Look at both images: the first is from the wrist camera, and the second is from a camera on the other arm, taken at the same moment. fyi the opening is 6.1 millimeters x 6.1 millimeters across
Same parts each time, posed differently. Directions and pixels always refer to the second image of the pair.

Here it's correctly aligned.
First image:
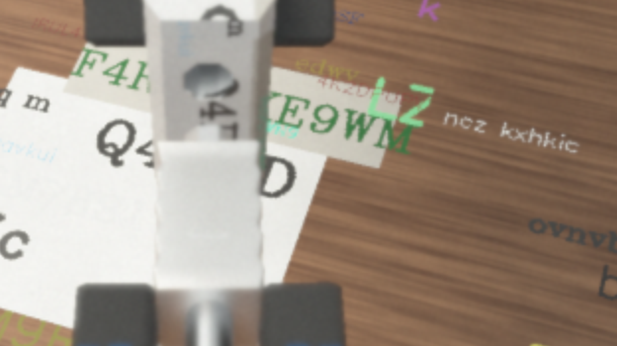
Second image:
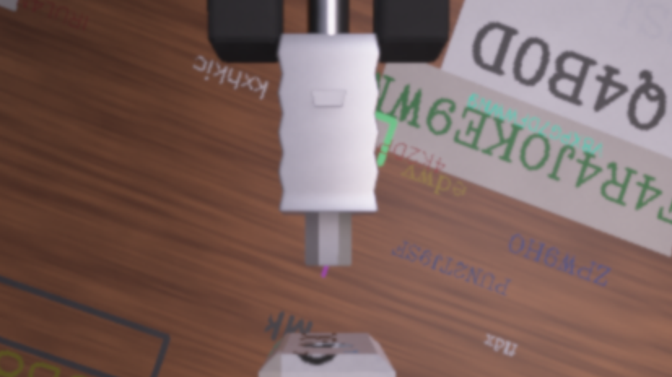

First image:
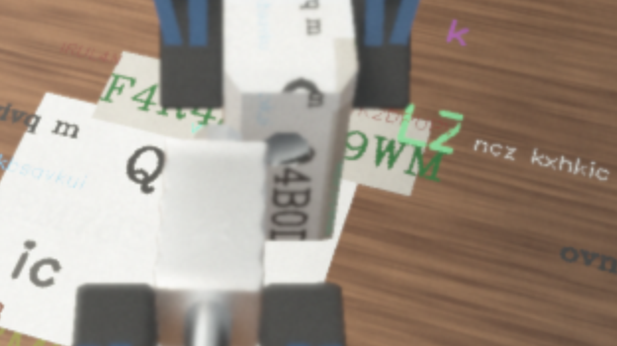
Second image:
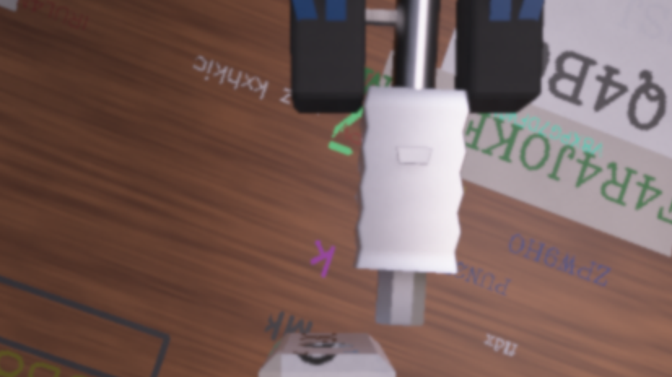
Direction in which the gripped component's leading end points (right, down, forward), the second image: [-0.05, 0.99, 0.16]

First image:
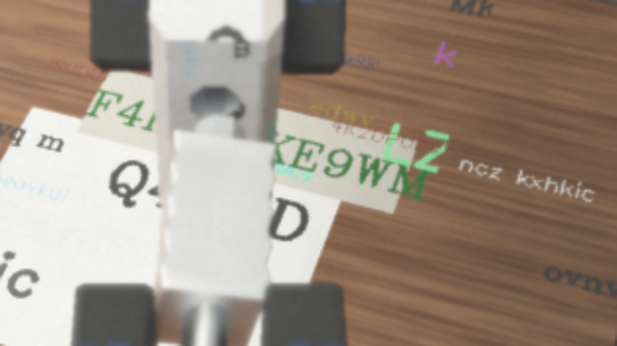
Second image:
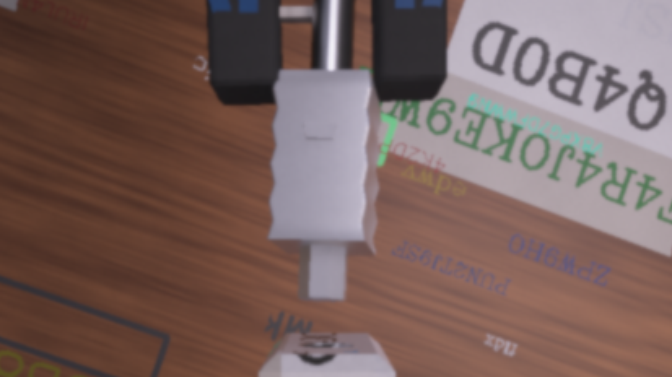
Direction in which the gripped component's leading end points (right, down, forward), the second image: [-0.04, 1.00, 0.04]

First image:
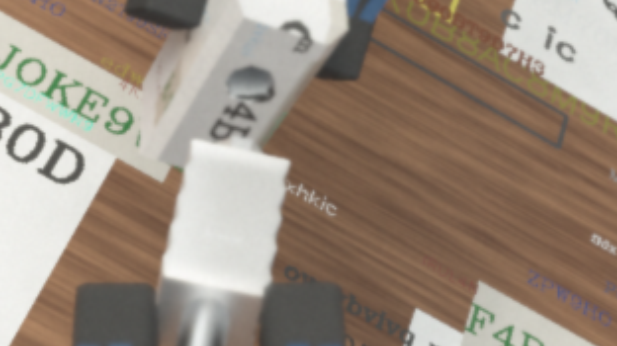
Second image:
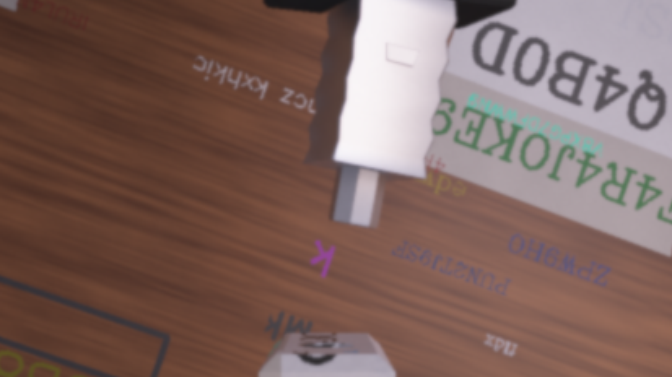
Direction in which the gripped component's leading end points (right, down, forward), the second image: [-0.17, 0.97, 0.17]
